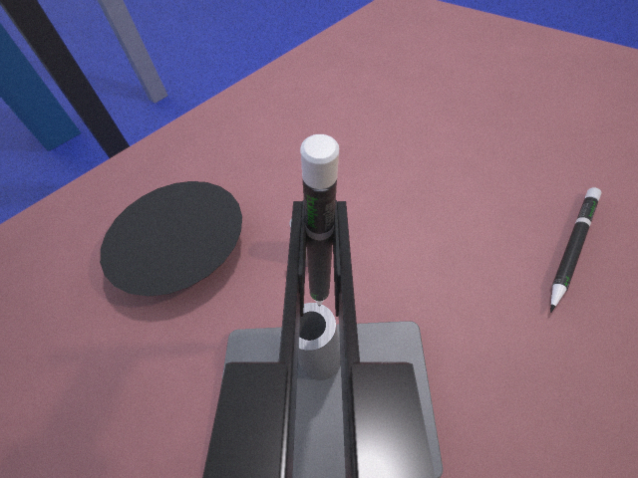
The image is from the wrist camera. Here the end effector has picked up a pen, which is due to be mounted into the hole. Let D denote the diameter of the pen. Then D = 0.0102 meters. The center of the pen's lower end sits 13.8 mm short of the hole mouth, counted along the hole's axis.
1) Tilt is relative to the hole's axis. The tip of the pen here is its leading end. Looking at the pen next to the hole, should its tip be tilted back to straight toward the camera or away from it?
Its tip should be tilted back toward the camera.
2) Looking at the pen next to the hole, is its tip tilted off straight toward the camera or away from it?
Its tip is tilted off away from the camera.
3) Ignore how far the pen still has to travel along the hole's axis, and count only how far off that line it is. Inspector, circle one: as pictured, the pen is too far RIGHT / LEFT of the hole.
Right
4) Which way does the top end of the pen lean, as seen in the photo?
Right
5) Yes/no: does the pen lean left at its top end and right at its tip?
no
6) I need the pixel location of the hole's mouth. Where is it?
(310,325)
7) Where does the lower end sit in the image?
(319,305)
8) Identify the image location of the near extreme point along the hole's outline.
(314,339)
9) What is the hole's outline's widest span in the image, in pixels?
31 px
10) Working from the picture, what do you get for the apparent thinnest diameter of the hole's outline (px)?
29 px
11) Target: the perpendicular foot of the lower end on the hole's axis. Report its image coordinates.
(307,314)
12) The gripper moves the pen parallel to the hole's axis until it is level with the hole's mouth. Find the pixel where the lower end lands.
(322,316)
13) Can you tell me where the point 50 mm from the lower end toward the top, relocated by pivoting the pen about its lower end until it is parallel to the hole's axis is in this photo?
(307,255)
